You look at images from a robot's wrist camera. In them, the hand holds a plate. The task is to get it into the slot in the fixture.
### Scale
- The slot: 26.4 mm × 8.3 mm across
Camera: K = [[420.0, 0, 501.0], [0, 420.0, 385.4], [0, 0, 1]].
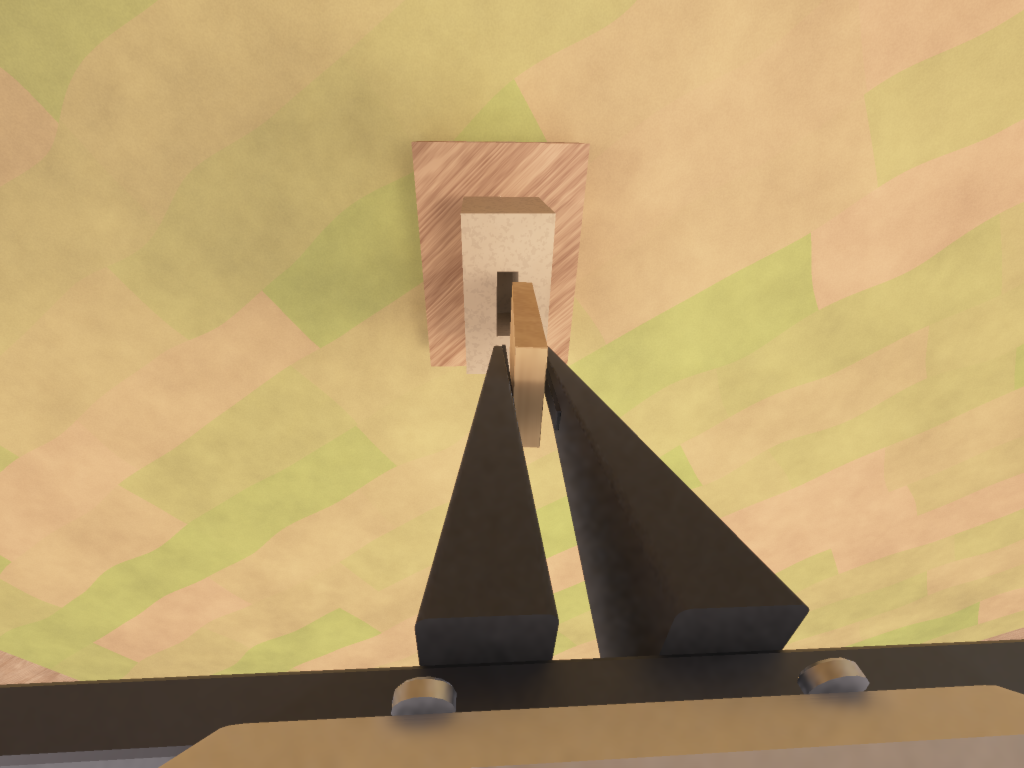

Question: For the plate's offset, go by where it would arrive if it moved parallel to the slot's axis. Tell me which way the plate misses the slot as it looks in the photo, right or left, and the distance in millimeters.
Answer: Right, 3.9 millimeters

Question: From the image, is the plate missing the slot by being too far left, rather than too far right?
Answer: No

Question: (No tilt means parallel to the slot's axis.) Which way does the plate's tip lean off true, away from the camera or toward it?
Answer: Away

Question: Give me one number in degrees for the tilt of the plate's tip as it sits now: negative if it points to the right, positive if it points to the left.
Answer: -2.8°

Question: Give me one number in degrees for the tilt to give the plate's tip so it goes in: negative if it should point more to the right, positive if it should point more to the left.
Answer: +2.8°

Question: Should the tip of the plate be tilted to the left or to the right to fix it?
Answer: The tip should be tilted to the left.
